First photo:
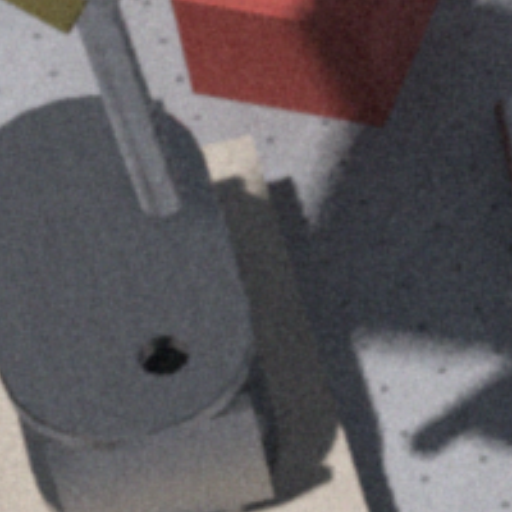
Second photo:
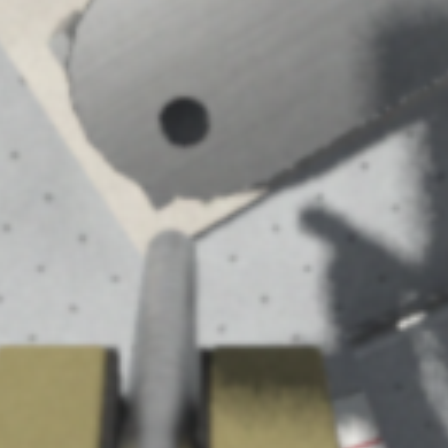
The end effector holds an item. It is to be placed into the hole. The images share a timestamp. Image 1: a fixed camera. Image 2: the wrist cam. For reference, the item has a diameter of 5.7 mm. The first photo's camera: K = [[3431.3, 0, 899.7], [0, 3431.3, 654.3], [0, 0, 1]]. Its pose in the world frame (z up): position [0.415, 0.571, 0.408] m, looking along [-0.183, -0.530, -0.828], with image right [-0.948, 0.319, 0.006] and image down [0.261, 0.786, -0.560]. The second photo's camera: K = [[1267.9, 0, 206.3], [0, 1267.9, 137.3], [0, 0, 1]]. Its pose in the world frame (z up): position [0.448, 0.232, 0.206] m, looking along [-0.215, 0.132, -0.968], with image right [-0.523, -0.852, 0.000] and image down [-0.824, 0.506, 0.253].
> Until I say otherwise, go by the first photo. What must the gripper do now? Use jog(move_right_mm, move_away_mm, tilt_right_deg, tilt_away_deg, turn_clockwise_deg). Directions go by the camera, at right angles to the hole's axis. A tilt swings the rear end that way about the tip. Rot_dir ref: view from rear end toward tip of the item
jog(-5.1, 4.1, 4, -3, 0)
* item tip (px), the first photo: [163, 199]
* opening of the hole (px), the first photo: [163, 355]
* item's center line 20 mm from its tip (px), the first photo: [124, 89]
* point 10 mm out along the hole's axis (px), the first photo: [151, 308]
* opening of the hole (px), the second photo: [184, 122]
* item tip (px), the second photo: [171, 254]
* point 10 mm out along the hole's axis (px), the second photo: [183, 140]
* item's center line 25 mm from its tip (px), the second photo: [166, 327]
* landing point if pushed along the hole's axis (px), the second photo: [178, 168]
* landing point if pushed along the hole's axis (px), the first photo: [206, 368]
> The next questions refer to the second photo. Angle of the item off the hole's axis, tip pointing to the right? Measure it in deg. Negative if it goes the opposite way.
0
